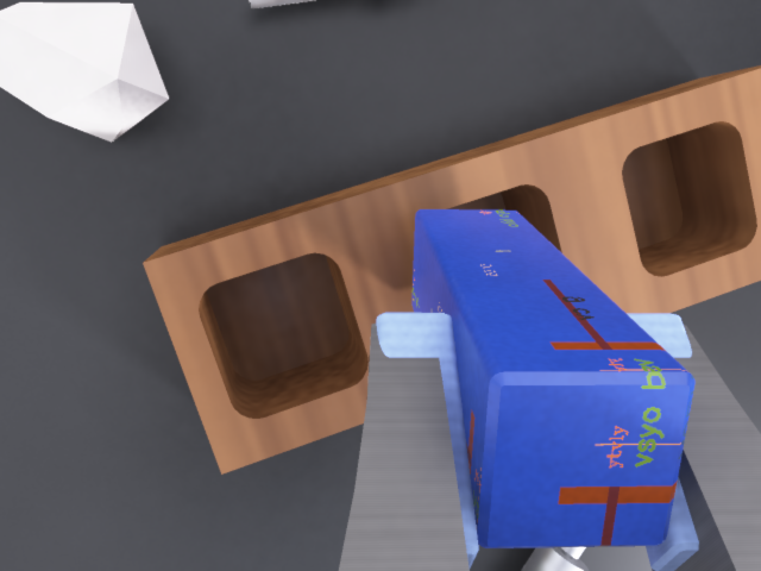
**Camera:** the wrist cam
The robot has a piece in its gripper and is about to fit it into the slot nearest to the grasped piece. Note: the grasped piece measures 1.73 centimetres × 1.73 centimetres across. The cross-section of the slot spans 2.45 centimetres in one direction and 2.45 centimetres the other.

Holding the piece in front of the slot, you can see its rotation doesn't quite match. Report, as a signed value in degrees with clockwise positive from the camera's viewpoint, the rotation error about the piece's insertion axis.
+17 degrees
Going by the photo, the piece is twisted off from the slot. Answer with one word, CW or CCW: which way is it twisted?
CW
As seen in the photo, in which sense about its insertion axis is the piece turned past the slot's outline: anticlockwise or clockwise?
clockwise
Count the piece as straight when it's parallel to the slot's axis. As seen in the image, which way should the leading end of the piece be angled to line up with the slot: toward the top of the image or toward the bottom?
bottom
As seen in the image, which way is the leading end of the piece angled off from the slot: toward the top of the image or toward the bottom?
top
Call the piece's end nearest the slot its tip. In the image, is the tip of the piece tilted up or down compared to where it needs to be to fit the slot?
up
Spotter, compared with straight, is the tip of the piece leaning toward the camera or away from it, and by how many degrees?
Away from the camera, 4°
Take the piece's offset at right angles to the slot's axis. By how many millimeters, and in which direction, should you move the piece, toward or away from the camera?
7.5 mm away from the camera
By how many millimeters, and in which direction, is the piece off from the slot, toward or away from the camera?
7.5 mm toward the camera
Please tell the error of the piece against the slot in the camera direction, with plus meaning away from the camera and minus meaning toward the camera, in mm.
-7.5 mm
